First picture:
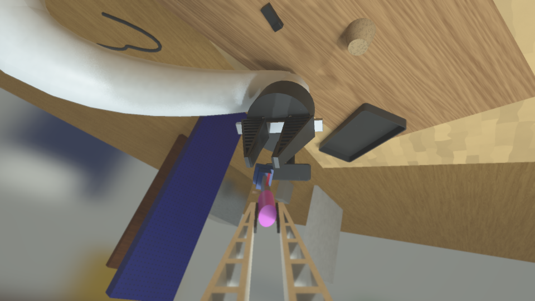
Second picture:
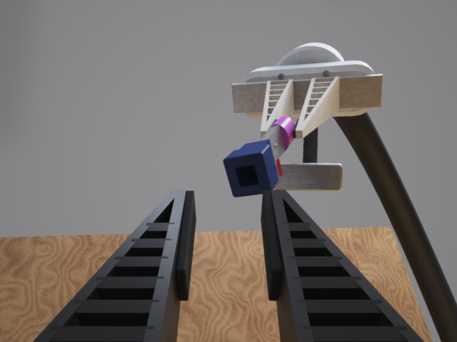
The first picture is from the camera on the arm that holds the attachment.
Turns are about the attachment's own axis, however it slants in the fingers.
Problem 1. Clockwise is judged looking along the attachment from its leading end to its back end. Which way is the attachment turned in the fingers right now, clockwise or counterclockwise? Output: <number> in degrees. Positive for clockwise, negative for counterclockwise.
-11

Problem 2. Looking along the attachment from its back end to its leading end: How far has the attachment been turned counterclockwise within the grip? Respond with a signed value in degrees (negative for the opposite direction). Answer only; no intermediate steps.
-11

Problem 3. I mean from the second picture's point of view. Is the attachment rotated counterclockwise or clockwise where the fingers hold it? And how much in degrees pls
11° counterclockwise

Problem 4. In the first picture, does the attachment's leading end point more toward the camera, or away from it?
away
